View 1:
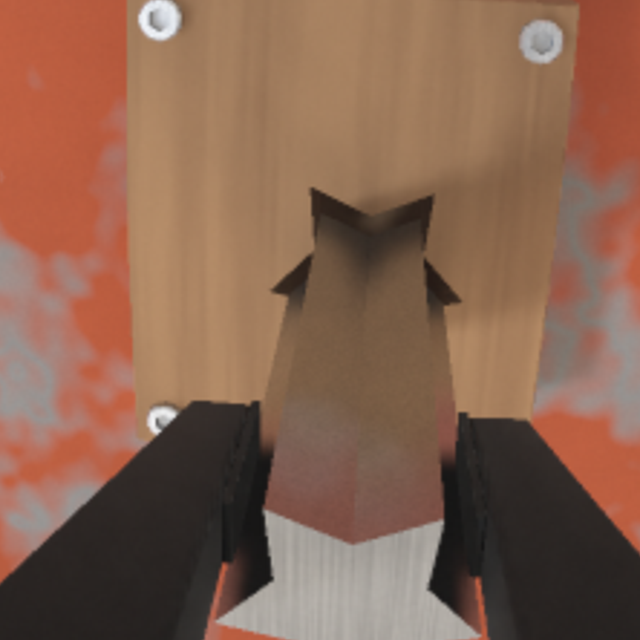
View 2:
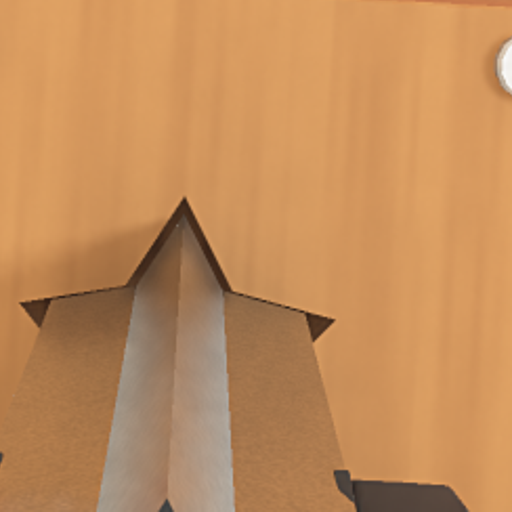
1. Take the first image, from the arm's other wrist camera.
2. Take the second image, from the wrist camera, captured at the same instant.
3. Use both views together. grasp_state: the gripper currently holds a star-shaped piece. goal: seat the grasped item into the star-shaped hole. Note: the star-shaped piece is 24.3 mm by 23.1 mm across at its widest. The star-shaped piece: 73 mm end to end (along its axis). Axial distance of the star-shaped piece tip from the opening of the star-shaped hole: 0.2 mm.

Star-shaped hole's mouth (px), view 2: [174, 363]
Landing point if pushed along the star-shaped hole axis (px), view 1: [367, 277]
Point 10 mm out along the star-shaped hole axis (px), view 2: [172, 395]
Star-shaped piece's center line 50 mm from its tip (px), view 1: [356, 463]
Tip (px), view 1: [367, 278]
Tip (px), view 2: [175, 347]
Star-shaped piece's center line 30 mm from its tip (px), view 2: [169, 457]
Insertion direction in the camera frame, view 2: [-0.02, 0.02, 1.00]
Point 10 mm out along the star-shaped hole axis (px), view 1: [366, 296]
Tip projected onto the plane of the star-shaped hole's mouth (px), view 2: [176, 347]
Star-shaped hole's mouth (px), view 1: [367, 269]
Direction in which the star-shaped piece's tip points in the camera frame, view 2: [-0.02, 0.02, 1.00]

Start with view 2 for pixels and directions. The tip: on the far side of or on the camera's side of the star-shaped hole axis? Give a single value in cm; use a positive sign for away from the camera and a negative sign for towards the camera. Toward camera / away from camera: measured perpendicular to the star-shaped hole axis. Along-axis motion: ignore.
-0.15

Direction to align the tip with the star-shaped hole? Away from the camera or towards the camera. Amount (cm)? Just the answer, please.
Away, 0.15 cm

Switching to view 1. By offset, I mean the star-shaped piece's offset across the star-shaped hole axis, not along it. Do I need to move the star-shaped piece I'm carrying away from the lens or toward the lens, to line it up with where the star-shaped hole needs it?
I need to move it toward the lens.

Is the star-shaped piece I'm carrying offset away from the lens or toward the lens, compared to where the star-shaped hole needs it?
It's offset away from the lens.
